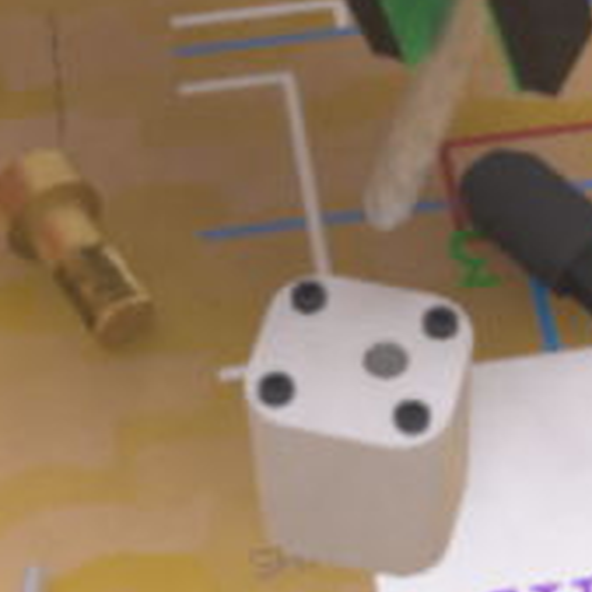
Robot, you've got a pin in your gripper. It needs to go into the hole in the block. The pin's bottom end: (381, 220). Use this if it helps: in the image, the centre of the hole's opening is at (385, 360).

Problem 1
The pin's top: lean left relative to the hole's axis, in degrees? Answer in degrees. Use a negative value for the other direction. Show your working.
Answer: Tip at (381, 220)
30 mm back along its center line: (432, 97)
If it were straight, that would be at (376, 69)
The difference has a component of 54.8 px right
At about 7.9 px/mm, that's 54.8 / 7.9 = 6.9 mm
Its top leans asin(6.9 / 30) = 13° that way, so its tip points left
Answer: -13

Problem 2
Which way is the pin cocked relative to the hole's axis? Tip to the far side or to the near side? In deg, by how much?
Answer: 8° to the far side

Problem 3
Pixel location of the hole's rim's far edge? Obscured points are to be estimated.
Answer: (385, 341)

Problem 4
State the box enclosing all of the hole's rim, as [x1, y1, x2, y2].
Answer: [362, 341, 409, 379]

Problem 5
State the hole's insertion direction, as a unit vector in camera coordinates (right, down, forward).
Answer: [0.01, 0.58, 0.82]

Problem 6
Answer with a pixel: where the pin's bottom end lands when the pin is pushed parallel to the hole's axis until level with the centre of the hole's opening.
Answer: (385, 359)

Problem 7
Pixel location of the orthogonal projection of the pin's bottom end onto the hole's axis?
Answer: (381, 220)

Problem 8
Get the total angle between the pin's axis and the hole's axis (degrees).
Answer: 16
